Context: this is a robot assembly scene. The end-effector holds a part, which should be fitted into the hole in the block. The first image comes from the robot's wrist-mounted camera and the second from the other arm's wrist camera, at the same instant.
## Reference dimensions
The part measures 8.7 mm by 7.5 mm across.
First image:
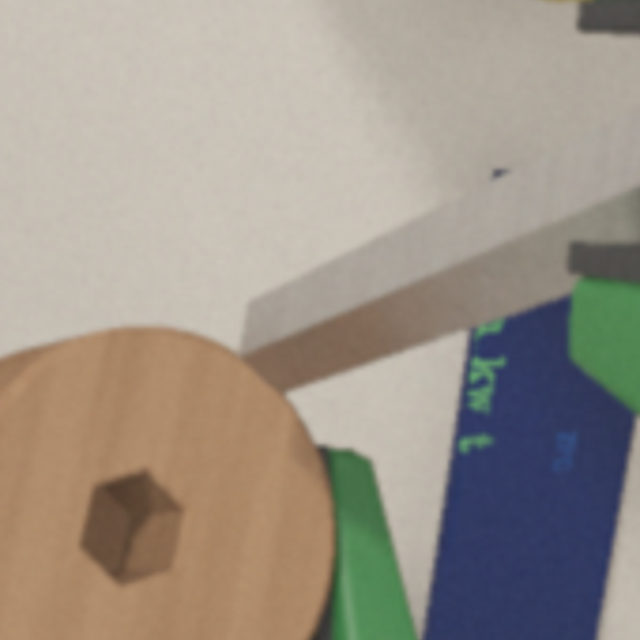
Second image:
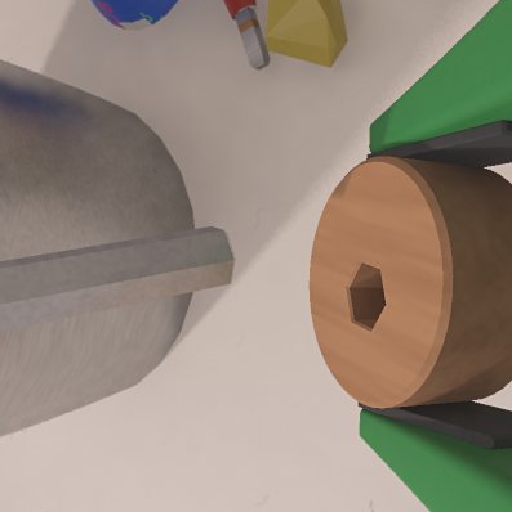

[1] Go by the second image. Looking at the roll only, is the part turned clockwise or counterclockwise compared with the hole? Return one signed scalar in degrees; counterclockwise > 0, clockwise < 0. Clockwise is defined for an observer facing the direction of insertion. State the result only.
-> 2.1
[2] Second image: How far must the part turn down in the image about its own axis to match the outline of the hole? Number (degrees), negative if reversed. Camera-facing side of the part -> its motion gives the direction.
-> 2.1
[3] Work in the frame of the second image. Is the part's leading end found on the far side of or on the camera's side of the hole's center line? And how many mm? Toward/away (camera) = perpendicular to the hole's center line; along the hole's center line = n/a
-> Far side, 13.7 mm
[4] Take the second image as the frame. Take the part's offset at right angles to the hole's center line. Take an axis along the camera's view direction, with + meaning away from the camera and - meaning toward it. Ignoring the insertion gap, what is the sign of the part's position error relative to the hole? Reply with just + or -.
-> +
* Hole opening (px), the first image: [135, 527]
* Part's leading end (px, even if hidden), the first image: [287, 340]
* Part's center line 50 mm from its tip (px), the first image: [551, 229]
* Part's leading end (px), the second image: [224, 254]
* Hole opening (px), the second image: [365, 295]
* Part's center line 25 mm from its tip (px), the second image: [38, 289]
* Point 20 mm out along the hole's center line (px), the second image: [226, 294]
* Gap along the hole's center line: 14.4 mm
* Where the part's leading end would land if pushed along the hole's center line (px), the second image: [315, 257]
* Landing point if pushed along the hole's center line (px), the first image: [200, 358]
